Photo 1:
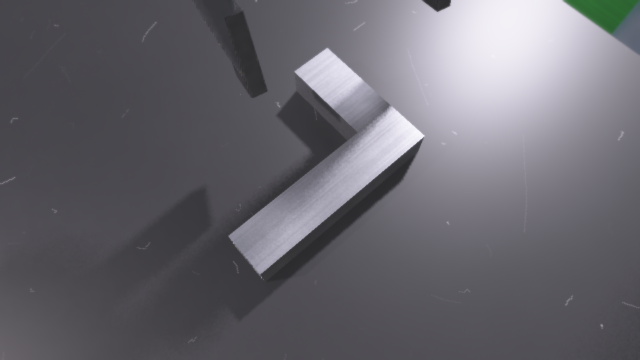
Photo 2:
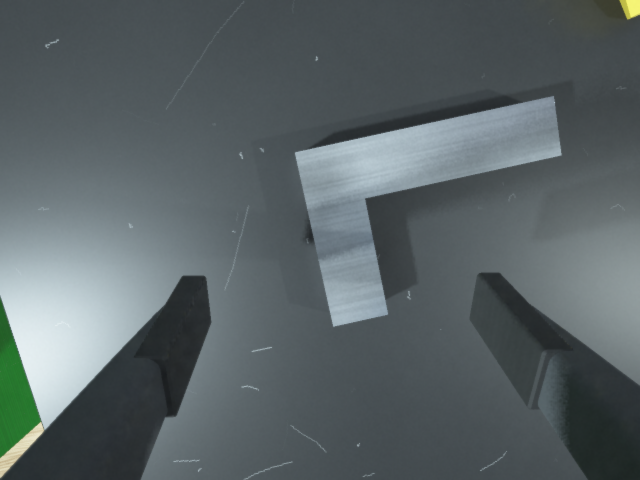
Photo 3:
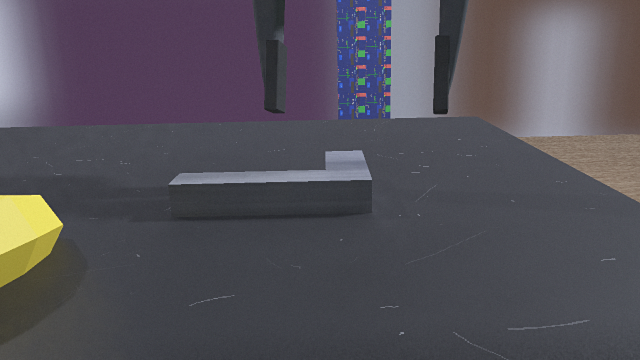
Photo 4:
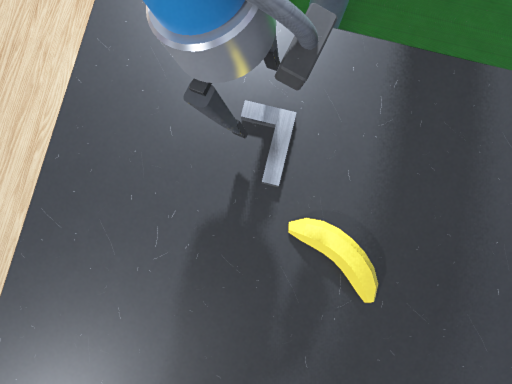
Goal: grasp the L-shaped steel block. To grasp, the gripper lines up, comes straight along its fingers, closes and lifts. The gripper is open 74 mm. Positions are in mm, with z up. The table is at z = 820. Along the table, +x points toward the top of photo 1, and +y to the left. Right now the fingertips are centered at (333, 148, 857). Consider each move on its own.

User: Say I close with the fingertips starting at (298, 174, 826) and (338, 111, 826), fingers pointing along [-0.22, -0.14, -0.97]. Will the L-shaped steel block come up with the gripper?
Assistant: Yes.

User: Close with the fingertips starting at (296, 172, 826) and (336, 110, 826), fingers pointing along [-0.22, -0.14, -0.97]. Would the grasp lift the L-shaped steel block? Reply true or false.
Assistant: true

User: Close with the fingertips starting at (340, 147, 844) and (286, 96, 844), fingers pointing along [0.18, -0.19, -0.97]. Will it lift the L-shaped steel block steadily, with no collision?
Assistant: No
